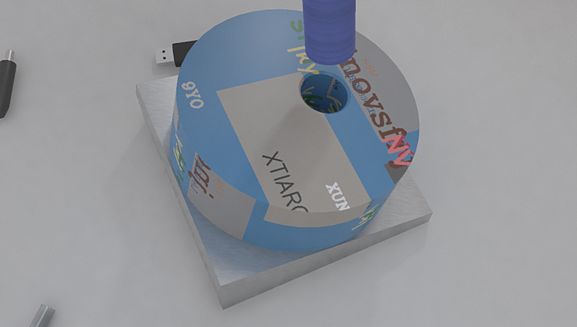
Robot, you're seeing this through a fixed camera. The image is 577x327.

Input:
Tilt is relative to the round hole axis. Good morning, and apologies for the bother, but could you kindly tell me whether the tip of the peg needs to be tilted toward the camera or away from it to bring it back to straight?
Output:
Away
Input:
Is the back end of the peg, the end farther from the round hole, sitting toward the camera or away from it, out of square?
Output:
Away from it
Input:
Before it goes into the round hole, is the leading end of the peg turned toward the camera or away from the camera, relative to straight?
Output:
toward
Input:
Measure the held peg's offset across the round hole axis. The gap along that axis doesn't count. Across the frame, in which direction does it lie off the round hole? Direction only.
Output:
left
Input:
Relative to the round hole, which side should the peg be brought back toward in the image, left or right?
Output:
Right
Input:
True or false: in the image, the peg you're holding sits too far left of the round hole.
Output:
True
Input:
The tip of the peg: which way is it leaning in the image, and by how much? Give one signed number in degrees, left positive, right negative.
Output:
-17.7°
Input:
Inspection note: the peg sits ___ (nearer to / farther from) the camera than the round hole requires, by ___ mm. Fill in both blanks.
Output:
Farther from, 2.3 mm
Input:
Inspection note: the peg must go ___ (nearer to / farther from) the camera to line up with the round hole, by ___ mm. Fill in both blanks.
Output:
Nearer to, 2.3 mm
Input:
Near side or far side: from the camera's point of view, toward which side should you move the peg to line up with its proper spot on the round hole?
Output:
Near side
